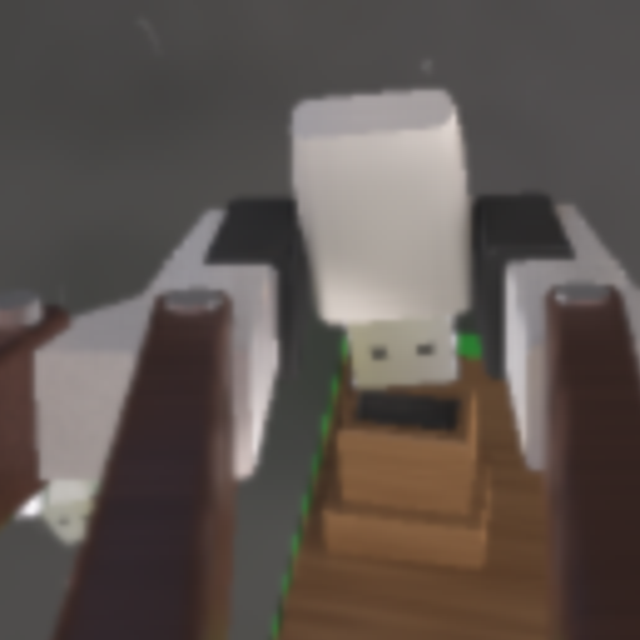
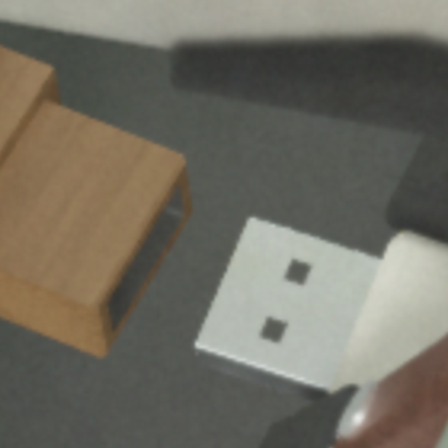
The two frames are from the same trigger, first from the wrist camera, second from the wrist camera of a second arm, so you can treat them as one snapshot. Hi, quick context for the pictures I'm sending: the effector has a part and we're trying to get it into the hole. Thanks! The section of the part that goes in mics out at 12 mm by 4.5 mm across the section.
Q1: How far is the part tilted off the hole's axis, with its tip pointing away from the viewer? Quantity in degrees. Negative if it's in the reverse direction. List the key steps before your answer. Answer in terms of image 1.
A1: If it were straight, the part would be seen about 41° from end-on
It's seen about 43° from end-on
Its tail end leans 43 - 41 = 2° away from the viewer, so its tip points toward the viewer
=> -2

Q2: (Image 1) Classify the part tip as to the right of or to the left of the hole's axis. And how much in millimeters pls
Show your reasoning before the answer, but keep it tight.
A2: Tip at (407, 371), hole at (407, 410)
Gap along the axis ≈ 7.0 mm
Pushed straight in, it lands at (408, 411)
Its miss has a component of 0.9 px to the right
Scale that way ≈ 8.28 px/mm
Offset = 0.9 / 8.28 = 0.1 mm
=> right, 0.1 mm

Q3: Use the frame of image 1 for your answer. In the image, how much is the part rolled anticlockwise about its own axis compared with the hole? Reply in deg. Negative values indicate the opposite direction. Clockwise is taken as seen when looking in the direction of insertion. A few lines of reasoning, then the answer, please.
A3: Across its tip, its midline runs from (356, 375) to (457, 367)
Matched to the hole, that would run from (357, 368) to (457, 373)
So it's rolled about 9° anticlockwise
=> 9

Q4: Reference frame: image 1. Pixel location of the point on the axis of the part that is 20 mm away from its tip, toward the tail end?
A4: (389, 243)

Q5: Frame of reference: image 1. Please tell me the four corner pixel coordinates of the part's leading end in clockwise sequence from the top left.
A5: (356, 360), (457, 352), (458, 382), (356, 390)

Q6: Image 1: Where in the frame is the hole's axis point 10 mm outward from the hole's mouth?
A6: (405, 352)

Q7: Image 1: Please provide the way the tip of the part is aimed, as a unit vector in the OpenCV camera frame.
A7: [0.09, 0.84, 0.54]

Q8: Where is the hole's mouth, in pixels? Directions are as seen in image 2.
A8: (146, 258)

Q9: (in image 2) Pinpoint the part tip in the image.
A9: (223, 289)

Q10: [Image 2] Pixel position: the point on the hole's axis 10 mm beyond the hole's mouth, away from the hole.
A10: (257, 302)

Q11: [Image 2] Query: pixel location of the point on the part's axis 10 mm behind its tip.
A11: (338, 327)

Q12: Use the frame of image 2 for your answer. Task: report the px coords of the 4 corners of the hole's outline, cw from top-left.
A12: (179, 182), (185, 215), (113, 334), (106, 302)

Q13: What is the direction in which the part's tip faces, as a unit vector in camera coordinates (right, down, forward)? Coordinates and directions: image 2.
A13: [-0.94, -0.31, 0.11]

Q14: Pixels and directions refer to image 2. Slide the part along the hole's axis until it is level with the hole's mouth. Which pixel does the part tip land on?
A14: (145, 258)
